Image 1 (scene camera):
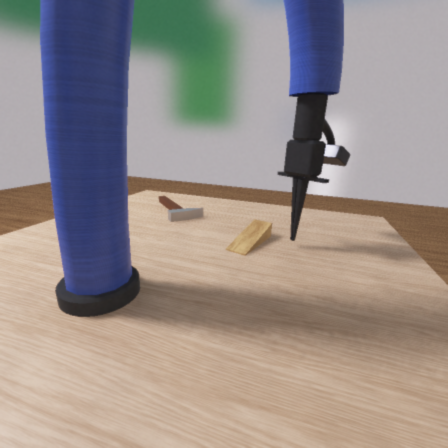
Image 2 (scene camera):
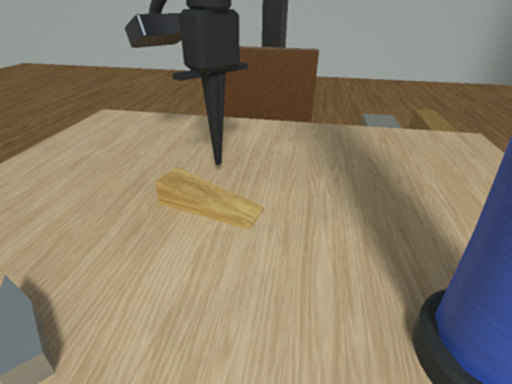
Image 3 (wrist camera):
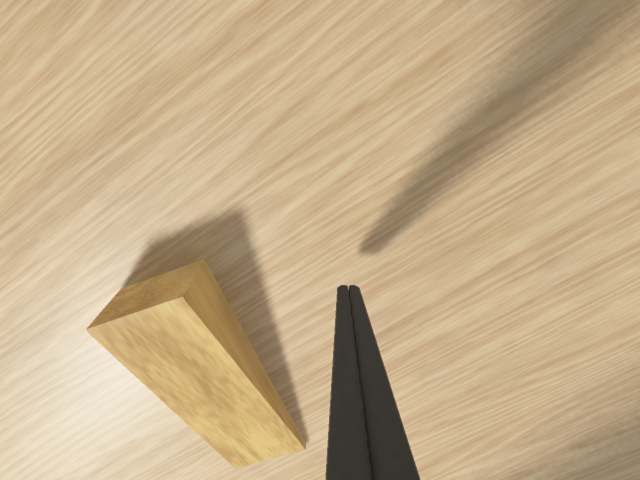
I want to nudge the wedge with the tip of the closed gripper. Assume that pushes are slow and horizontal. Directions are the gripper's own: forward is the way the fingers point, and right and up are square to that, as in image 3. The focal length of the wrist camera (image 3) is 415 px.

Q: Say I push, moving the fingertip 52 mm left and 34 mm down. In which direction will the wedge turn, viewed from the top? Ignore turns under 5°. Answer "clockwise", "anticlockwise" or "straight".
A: straight

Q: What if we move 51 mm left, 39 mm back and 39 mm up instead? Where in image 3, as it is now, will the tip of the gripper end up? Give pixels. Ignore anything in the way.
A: (158, 235)

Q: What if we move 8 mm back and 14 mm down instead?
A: (348, 334)

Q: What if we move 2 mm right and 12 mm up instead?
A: (353, 260)
